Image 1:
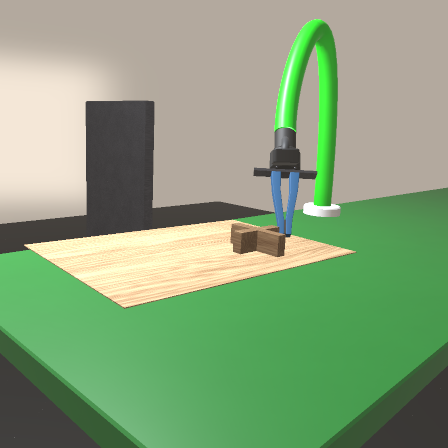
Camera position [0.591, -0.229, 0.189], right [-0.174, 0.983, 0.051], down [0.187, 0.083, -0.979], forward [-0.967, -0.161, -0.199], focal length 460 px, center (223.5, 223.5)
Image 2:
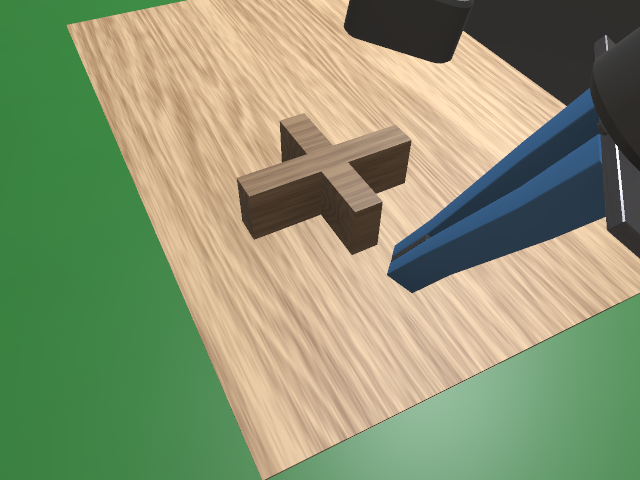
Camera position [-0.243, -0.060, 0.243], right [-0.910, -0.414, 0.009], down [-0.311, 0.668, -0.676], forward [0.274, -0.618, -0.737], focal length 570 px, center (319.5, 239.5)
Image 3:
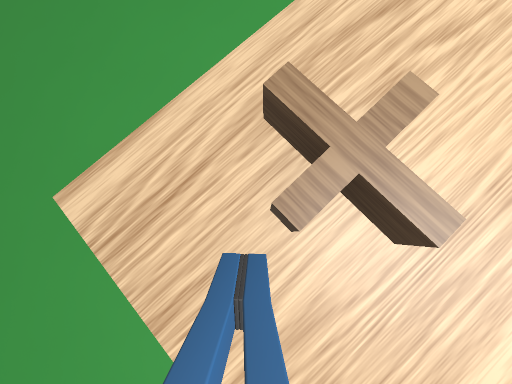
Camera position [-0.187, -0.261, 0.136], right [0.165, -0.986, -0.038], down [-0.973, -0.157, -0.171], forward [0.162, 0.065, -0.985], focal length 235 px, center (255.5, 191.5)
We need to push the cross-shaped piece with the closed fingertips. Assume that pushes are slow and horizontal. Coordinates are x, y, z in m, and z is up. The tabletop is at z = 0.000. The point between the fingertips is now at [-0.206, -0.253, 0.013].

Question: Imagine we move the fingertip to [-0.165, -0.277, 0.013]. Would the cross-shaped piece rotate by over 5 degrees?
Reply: No
